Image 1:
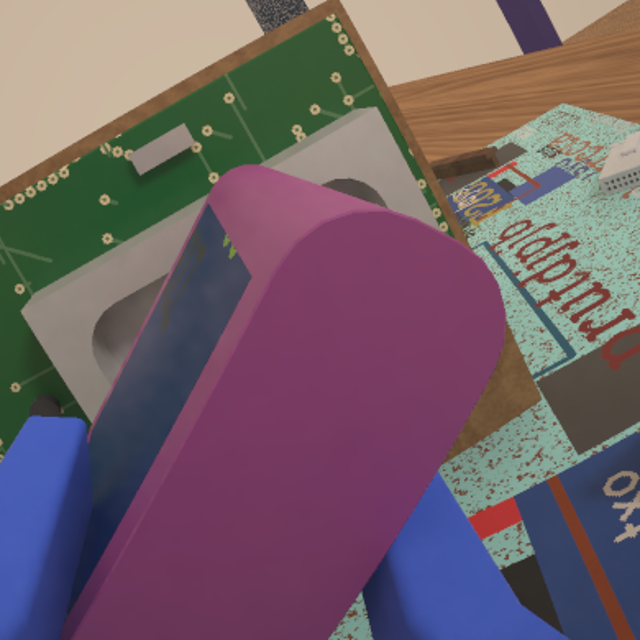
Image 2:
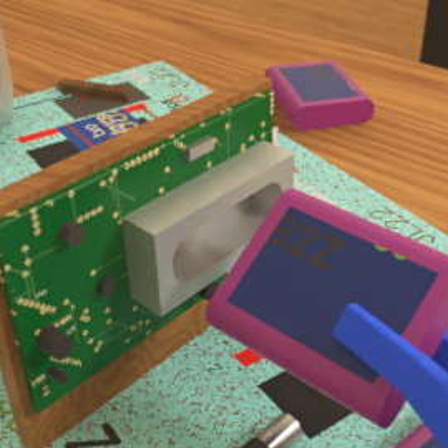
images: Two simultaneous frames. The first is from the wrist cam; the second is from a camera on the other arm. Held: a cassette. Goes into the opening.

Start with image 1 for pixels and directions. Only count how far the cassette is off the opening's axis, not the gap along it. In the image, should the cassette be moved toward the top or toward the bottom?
Top
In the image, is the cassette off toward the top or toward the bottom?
Bottom
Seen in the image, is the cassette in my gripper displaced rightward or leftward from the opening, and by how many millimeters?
Leftward, 8.4 mm
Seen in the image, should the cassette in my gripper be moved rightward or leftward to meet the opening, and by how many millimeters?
Rightward, 8.4 mm
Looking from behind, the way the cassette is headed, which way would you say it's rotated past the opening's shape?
Counterclockwise.
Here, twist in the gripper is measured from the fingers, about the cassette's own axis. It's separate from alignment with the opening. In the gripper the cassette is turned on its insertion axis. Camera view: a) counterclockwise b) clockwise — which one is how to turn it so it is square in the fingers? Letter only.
a
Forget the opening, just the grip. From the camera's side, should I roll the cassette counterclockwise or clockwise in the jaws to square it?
counterclockwise
